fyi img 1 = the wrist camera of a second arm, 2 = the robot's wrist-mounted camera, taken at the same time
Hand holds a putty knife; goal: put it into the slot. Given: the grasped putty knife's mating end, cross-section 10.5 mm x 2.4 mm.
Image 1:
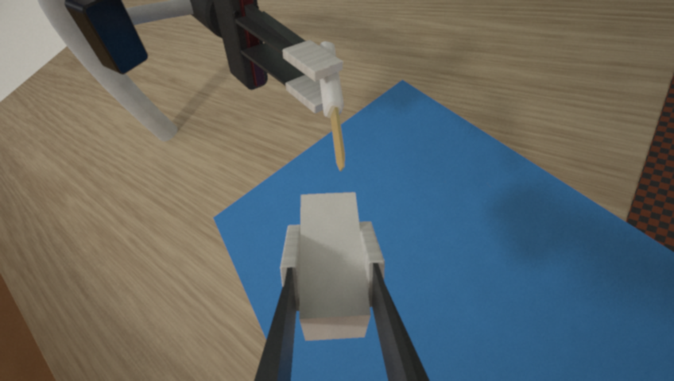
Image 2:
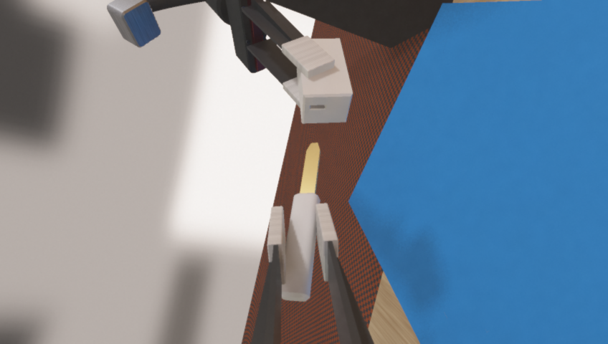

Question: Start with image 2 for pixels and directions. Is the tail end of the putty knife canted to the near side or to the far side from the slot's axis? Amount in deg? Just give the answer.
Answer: 5° to the near side
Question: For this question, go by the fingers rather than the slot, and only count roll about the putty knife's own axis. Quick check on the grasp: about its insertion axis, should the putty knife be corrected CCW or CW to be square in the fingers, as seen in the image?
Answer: CW
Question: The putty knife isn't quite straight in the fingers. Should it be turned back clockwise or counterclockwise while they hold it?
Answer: It should be turned back clockwise, 15 degrees.
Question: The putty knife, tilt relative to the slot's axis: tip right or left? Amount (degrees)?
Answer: 11° right
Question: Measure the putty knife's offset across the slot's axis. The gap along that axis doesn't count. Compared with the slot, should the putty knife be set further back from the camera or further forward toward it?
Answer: Further forward
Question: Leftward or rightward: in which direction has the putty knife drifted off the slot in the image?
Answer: Leftward
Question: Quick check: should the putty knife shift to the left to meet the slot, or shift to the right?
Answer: It should shift to the right.
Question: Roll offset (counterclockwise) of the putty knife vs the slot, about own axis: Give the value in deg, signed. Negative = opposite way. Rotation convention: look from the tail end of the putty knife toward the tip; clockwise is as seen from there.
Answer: 18
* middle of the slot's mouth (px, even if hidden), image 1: (322, 204)
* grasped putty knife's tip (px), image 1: (342, 169)
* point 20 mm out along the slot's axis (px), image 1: (321, 179)
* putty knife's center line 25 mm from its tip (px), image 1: (337, 138)
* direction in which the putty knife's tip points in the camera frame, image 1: [0.11, 0.89, -0.45]
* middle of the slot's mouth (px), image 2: (317, 107)
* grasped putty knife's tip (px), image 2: (314, 143)
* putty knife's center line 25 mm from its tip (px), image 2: (311, 168)
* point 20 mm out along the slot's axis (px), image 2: (320, 126)
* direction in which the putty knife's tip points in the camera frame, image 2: [0.13, -0.81, 0.57]
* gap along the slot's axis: 24.7 mm
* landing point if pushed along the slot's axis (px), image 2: (311, 119)
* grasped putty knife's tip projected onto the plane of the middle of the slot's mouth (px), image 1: (345, 199)
